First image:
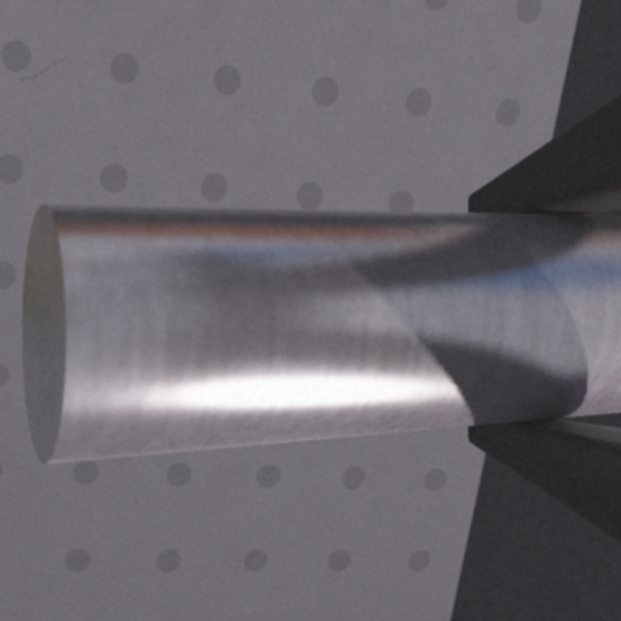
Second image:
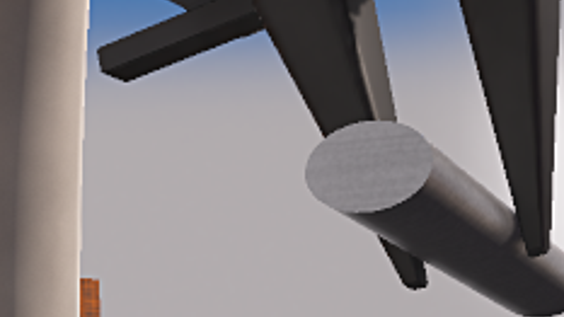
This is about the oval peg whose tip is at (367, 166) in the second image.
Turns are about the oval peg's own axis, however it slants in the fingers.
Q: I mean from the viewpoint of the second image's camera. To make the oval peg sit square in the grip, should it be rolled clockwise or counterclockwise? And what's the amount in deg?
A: counterclockwise, 12°

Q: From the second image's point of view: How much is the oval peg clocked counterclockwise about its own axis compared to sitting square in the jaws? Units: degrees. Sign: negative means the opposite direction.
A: -12

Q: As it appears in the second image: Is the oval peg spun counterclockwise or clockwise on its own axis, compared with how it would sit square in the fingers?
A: clockwise
